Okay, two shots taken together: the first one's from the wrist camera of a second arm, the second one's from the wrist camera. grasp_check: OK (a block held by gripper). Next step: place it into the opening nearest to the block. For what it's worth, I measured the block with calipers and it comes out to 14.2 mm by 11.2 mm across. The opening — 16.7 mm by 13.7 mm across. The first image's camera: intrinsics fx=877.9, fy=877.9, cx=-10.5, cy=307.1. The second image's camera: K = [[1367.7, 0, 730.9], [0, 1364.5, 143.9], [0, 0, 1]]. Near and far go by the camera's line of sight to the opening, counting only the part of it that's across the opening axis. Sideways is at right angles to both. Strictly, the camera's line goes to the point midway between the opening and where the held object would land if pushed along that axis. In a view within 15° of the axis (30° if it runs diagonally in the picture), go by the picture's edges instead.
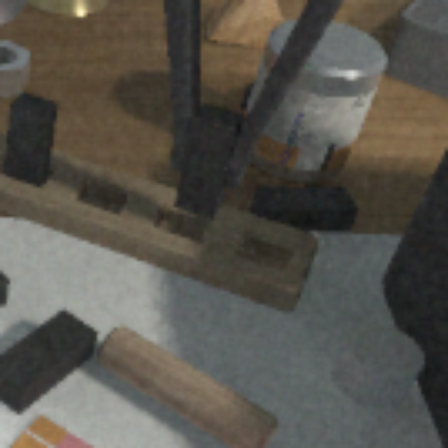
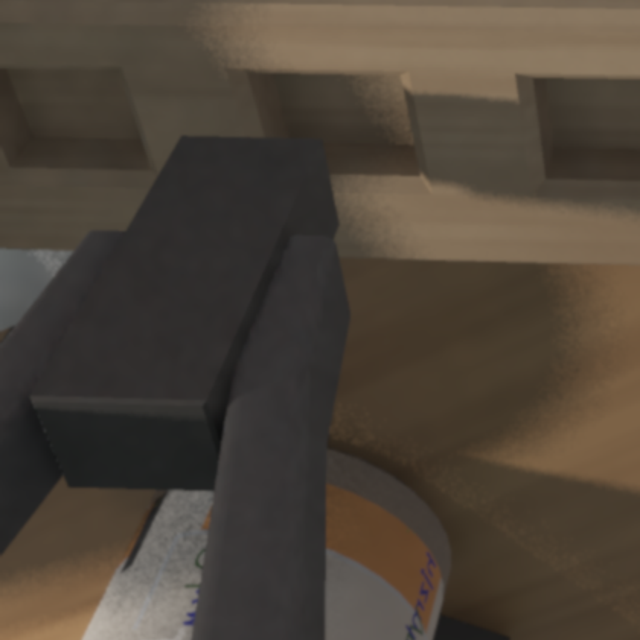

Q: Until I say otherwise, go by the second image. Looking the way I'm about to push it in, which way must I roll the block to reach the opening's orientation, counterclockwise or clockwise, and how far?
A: Counterclockwise, 2°.
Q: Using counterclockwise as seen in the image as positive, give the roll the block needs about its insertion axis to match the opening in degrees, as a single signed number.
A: 2
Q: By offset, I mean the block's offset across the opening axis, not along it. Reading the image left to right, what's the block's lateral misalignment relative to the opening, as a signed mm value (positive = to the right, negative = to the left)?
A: -4.1 mm
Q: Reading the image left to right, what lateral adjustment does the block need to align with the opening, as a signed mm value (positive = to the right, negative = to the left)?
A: +4.1 mm
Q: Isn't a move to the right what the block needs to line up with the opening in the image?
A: Yes
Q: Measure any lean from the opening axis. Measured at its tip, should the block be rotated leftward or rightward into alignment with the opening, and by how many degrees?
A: Rightward, 2°
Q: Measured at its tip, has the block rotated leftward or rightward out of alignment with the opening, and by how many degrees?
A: Leftward, 2°
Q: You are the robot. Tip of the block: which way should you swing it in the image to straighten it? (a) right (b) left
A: a
